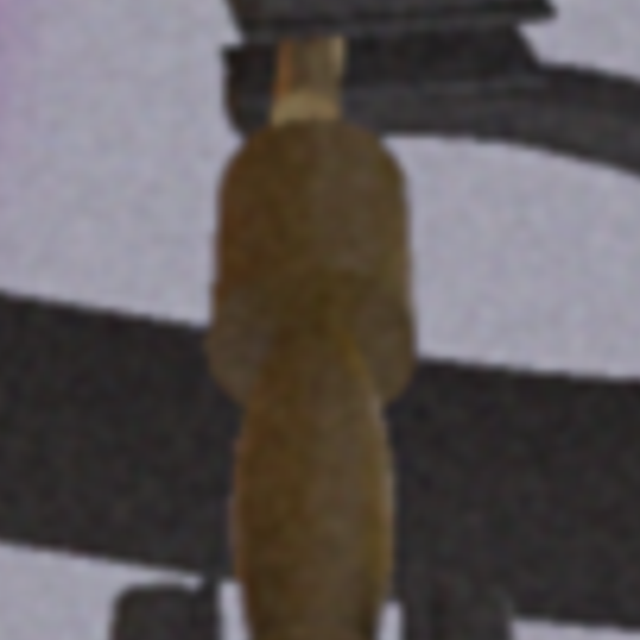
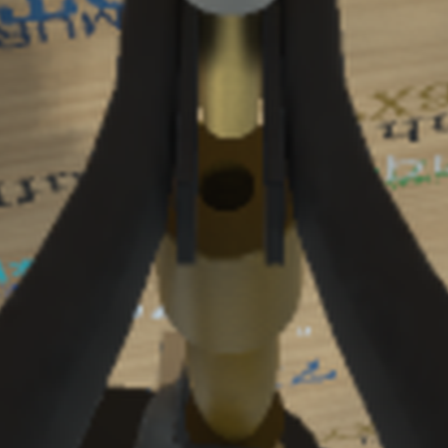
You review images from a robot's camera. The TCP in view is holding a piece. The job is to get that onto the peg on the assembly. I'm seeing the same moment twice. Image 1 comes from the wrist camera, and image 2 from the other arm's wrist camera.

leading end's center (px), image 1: (313, 194)
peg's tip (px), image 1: (305, 118)
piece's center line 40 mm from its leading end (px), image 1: (312, 528)
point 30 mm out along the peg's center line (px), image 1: (286, 324)
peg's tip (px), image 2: (230, 111)
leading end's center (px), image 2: (226, 185)
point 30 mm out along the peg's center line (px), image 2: (230, 251)
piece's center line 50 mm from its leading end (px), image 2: (234, 397)
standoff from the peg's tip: 12.5 mm
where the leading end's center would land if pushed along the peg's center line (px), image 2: (226, 123)
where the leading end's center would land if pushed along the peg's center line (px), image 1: (319, 115)
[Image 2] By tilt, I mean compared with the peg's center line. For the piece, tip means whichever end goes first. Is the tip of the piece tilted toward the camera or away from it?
away
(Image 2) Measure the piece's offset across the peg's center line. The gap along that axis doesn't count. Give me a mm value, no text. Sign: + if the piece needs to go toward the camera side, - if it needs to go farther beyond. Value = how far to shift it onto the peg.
-1.3
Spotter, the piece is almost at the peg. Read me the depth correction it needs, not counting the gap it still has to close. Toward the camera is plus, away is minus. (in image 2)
-1.3 mm
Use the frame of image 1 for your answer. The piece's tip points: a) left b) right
a
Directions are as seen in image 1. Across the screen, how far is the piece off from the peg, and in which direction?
1.3 mm to the right
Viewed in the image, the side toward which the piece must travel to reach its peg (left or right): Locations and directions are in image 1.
Left
